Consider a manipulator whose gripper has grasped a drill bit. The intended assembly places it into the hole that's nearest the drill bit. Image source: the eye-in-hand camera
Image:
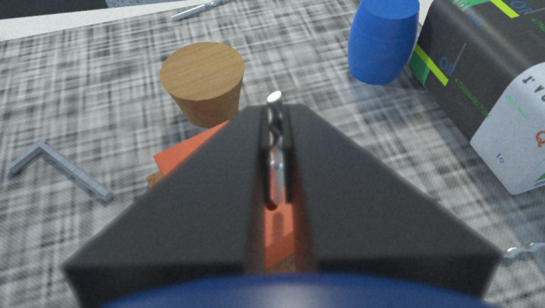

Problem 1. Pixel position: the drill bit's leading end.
x=278, y=200
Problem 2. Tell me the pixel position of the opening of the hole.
x=271, y=205
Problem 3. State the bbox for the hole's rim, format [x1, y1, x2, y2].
[265, 199, 278, 210]
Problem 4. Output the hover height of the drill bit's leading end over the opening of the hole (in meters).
0.0045 m
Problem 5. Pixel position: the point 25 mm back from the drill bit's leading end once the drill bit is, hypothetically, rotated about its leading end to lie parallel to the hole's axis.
x=276, y=161
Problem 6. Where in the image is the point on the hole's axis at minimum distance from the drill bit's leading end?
x=271, y=199
